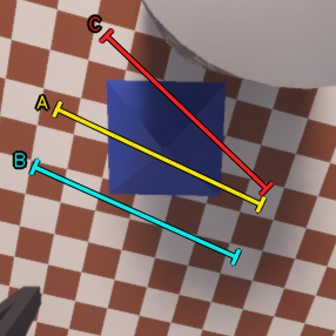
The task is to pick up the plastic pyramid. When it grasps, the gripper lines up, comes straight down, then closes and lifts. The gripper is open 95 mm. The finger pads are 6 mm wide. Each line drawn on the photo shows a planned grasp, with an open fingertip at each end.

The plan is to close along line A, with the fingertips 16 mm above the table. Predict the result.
It slips out of the fingers as they lift.
